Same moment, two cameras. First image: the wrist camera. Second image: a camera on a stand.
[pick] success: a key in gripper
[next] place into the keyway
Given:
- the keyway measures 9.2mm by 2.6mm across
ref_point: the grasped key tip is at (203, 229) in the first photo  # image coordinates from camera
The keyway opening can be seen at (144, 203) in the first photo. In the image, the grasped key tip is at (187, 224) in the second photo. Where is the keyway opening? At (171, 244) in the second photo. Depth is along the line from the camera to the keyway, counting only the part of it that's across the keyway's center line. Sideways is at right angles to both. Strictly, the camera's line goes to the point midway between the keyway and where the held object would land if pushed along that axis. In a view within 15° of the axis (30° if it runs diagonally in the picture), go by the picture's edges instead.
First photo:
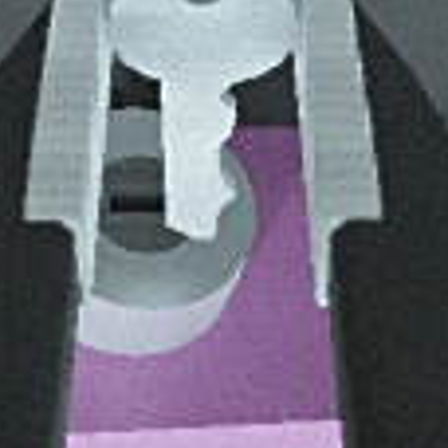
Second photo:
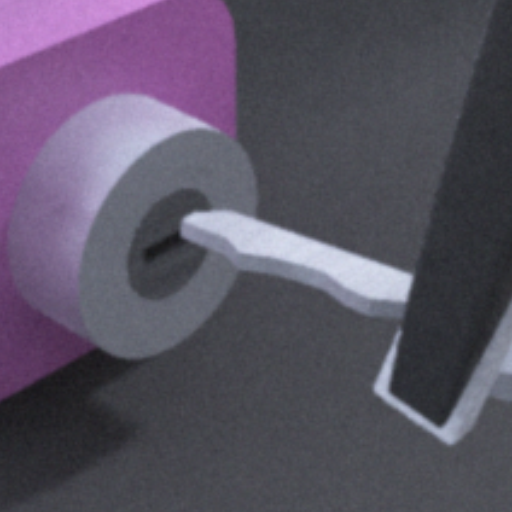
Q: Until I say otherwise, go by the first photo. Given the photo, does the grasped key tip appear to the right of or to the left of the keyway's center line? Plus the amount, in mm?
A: 8 mm right

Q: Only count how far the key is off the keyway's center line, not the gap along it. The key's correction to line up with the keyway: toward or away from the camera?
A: Away

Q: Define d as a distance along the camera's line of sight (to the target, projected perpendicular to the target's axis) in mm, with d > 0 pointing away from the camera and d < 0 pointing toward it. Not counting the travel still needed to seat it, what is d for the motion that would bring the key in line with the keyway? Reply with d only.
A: 6

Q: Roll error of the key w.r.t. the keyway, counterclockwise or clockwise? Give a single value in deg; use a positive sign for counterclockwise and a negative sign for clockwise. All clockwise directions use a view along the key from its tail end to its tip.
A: -7

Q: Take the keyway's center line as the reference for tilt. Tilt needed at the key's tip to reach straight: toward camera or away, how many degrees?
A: Toward, 4°

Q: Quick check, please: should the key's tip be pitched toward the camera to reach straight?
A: Yes

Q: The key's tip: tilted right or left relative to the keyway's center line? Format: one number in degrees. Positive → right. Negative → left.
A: 10

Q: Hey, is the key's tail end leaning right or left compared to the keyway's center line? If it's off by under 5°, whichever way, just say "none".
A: Left
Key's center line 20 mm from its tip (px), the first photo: (203, 139)
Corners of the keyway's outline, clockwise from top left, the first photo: (108, 195), (177, 194), (179, 212), (110, 213)
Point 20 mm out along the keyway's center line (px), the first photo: (170, 117)
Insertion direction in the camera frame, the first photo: [-0.20, 0.65, 0.73]
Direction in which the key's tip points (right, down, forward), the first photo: [-0.01, 0.65, 0.76]
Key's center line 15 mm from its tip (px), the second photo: (297, 263)
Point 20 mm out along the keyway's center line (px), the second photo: (289, 308)
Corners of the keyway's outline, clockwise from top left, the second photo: (143, 249), (197, 220), (198, 238), (143, 267)
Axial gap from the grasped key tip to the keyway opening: 9 mm
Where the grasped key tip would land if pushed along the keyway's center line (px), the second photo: (138, 198)
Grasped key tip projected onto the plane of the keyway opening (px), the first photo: (190, 263)
